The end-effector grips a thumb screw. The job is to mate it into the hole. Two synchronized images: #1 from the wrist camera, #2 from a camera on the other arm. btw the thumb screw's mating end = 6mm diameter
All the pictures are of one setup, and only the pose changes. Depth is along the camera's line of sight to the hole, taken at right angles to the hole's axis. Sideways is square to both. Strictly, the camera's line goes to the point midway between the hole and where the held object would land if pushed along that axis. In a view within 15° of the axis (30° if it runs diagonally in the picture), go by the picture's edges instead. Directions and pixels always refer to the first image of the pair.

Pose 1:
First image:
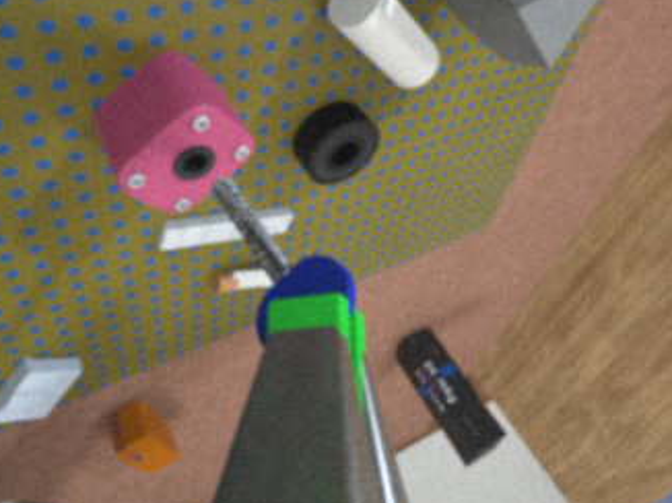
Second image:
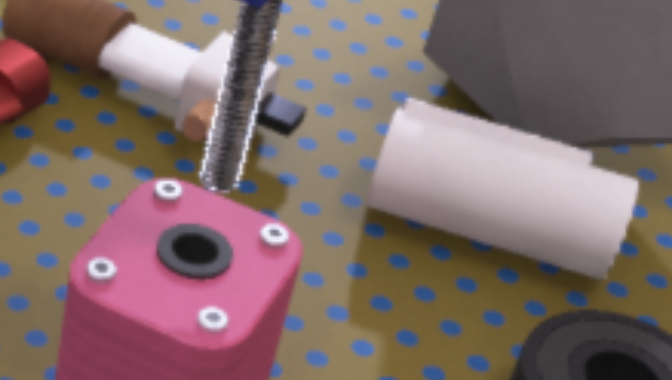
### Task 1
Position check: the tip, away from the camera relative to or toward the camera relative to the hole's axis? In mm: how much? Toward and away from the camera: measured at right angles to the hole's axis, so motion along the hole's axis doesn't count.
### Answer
0.9 mm toward

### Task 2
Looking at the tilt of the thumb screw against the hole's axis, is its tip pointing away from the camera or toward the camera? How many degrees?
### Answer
2 degrees away
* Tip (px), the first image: x=220, y=184
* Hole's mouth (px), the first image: x=195, y=164

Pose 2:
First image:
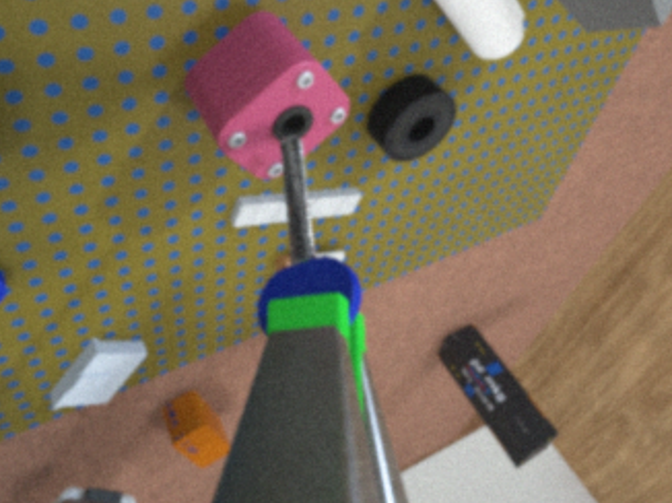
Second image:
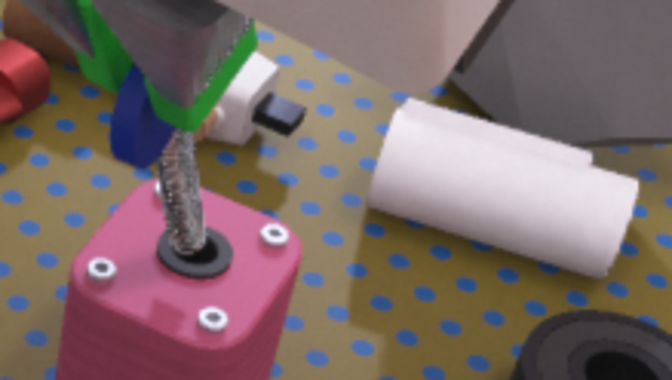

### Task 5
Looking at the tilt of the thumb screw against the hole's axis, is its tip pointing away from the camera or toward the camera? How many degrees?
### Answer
1 degree toward
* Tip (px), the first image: x=291, y=142
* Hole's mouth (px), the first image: x=294, y=125

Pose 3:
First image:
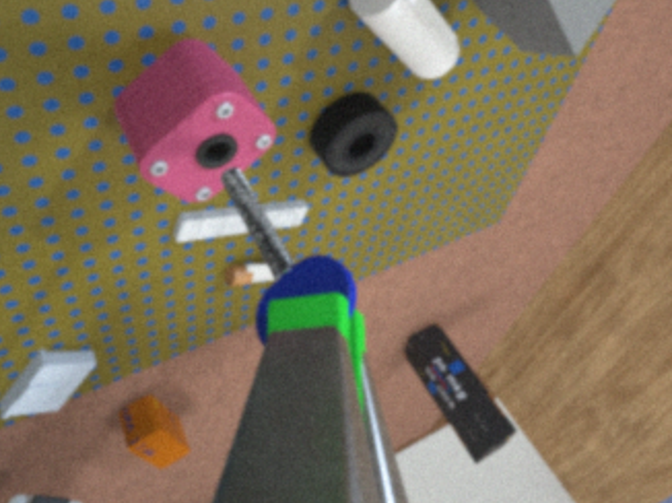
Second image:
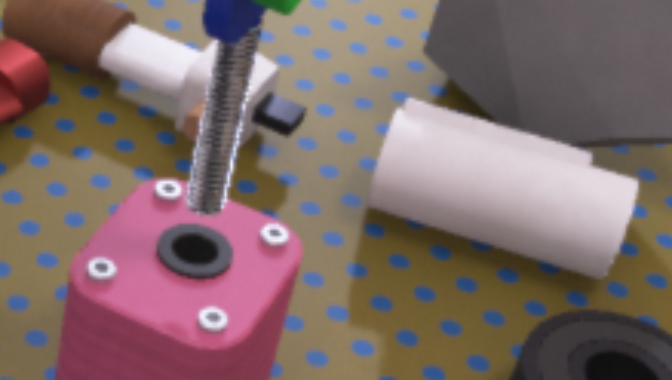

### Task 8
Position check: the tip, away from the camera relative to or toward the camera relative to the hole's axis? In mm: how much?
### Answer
0.0 mm

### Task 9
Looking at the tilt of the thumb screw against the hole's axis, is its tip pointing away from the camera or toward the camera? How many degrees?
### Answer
0 degrees
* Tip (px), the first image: x=230, y=174
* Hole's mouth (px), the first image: x=217, y=152

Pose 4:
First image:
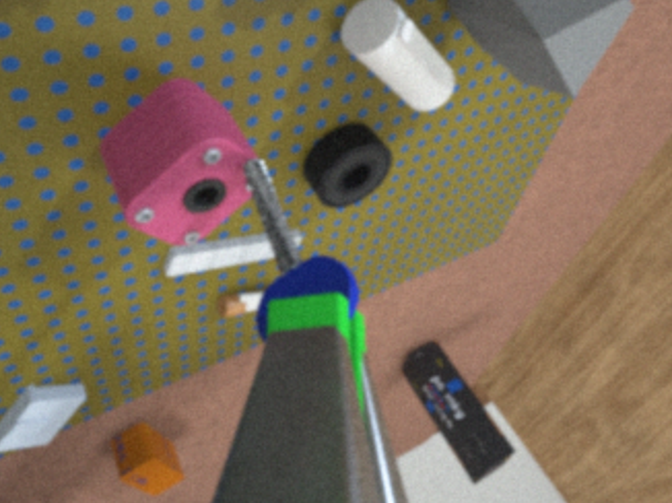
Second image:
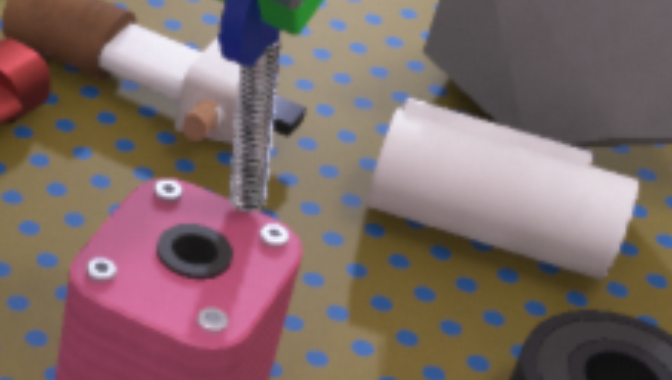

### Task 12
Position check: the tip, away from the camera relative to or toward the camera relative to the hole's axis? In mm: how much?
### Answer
2.8 mm toward
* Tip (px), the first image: x=252, y=165
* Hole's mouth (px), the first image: x=205, y=197

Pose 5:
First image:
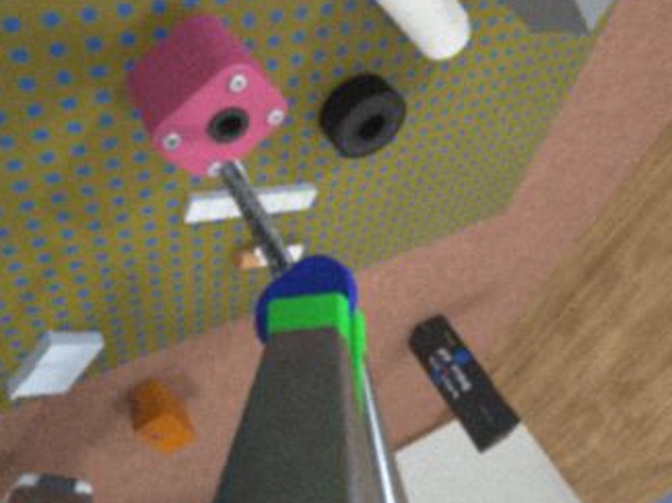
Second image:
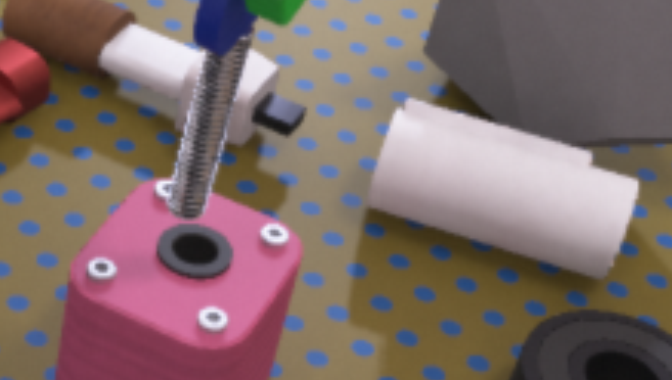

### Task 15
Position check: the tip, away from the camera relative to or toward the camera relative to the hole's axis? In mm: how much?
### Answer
0.6 mm away

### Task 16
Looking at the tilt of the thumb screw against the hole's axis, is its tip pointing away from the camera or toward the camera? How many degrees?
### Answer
4 degrees toward
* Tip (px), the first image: x=228, y=167
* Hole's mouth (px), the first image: x=229, y=126
